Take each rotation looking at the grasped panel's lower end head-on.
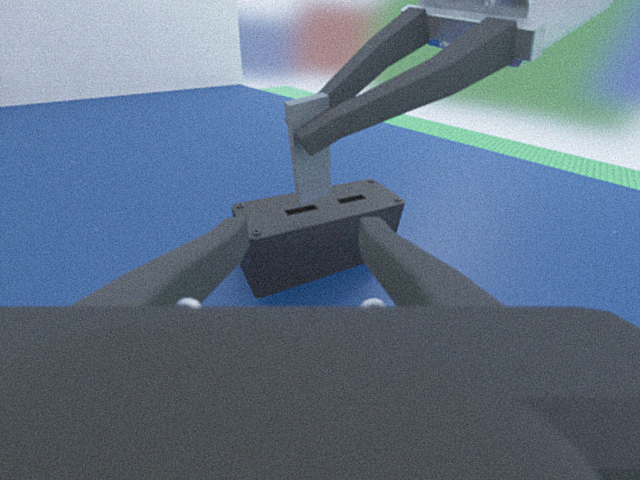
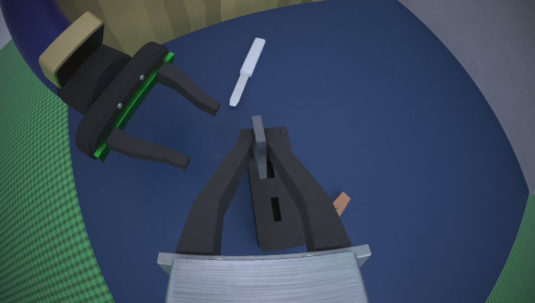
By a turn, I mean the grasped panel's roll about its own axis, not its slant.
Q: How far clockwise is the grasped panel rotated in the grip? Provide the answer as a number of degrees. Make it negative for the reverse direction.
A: 7
